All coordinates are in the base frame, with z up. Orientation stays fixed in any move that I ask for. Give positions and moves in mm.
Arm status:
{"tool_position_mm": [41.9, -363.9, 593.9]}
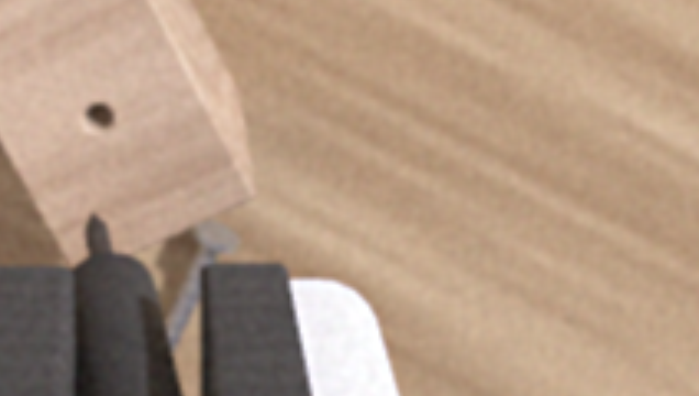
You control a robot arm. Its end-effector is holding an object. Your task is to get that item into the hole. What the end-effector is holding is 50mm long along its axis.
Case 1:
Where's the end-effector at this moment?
[41.9, -363.9, 593.9]
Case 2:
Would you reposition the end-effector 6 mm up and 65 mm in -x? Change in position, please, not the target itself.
[-65.0, 0.0, 6.0]
